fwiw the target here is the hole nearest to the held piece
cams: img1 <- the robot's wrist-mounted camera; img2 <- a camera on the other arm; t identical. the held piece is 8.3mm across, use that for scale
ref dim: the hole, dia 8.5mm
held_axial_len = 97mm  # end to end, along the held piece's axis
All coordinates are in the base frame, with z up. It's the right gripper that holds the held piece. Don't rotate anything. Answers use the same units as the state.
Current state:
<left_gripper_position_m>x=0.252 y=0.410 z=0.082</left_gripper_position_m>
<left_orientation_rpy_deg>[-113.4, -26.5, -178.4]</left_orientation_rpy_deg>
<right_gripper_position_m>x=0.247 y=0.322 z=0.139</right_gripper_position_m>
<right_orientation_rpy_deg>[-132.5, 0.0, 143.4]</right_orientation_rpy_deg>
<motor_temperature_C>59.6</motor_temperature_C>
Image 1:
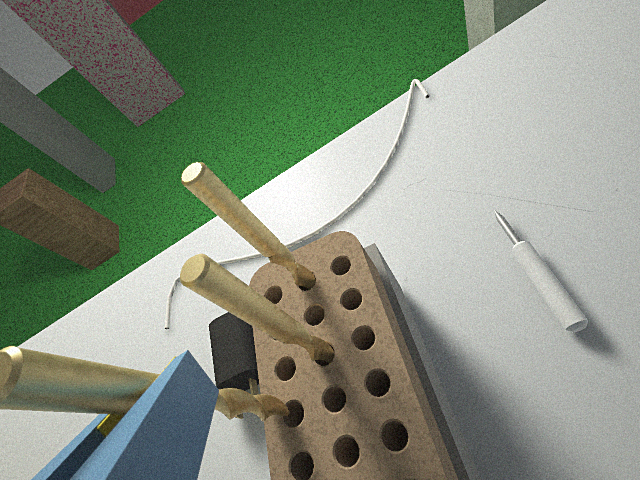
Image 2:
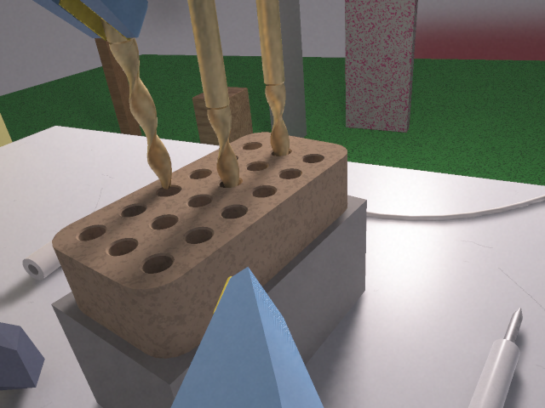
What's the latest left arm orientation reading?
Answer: [-113.4, -26.5, -178.4]
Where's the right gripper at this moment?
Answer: x=0.247 y=0.322 z=0.139
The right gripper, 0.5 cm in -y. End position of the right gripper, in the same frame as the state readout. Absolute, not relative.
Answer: x=0.247 y=0.317 z=0.139
